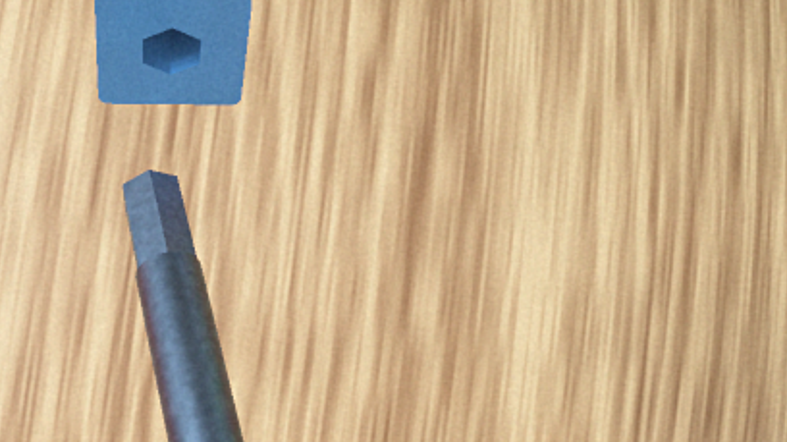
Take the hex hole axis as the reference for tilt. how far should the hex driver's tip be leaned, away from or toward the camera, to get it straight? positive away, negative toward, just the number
-4°
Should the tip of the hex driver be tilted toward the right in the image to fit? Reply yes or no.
yes
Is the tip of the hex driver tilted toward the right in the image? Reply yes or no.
no
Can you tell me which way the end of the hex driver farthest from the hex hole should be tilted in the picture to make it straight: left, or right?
Left
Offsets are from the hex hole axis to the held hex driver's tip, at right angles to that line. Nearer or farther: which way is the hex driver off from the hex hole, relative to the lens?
Farther
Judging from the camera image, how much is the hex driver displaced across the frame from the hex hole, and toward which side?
2.0 mm toward the left
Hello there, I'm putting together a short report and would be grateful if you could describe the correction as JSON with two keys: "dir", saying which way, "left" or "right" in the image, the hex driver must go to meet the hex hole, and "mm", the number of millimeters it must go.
{"dir": "right", "mm": 2.0}
